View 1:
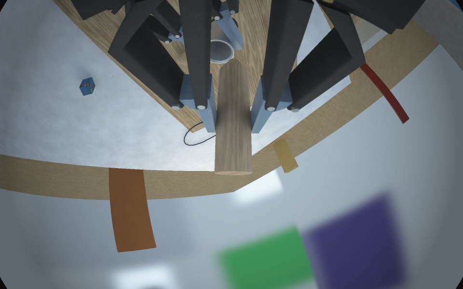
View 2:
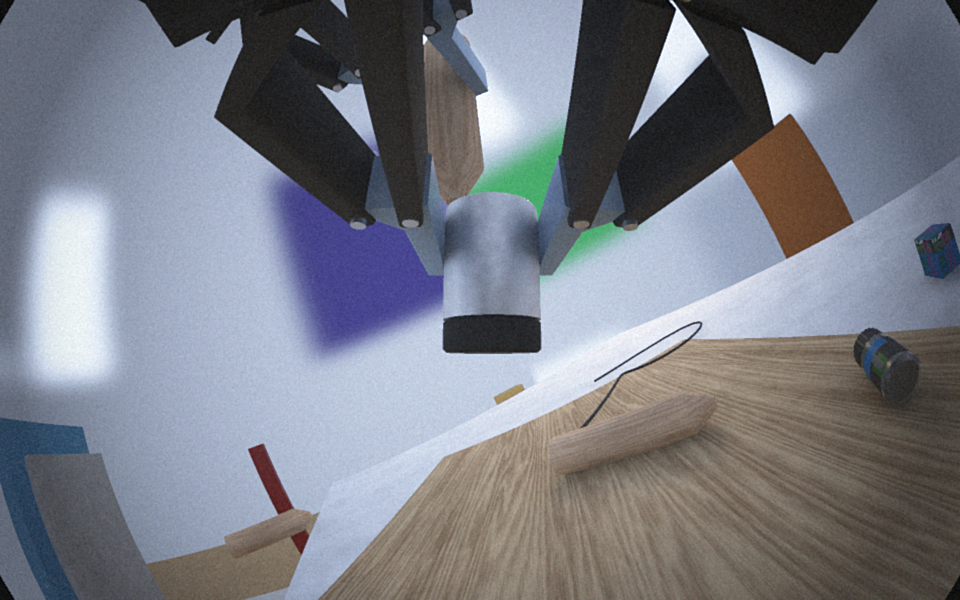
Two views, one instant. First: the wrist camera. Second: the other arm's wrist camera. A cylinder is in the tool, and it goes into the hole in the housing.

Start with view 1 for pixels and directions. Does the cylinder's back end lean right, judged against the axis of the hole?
yes
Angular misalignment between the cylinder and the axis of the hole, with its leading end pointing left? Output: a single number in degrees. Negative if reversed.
5
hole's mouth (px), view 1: (217, 52)
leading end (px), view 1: (233, 60)
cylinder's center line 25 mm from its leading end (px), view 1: (233, 78)
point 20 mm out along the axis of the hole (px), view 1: (214, 65)
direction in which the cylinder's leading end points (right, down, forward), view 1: [0.01, -0.96, 0.28]
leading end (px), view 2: (454, 202)
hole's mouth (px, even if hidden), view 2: (491, 212)
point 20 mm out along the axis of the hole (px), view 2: (490, 170)
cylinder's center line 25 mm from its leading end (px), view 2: (452, 157)
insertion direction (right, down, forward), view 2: [0.00, 0.98, -0.17]
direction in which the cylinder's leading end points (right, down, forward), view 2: [0.08, 0.97, -0.22]
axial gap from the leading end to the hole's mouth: 9.7 mm
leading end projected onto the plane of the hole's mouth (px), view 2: (454, 222)
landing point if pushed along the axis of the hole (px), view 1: (234, 54)
